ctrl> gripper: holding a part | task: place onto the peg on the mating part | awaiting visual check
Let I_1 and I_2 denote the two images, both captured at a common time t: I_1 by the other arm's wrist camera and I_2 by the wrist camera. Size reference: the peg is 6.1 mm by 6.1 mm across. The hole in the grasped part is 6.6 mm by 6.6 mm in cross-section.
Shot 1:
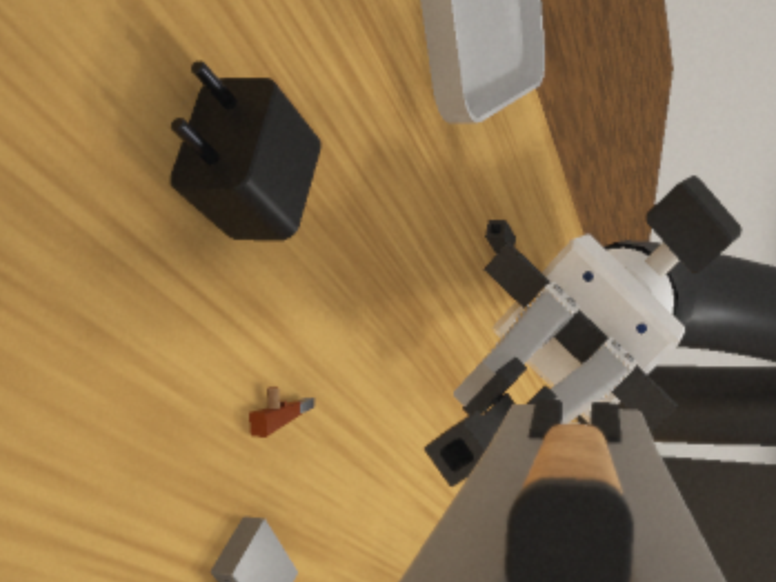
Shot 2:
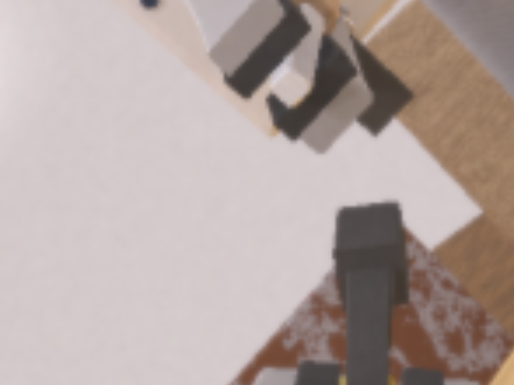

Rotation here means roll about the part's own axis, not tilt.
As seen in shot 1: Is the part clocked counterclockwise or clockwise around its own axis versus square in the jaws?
clockwise
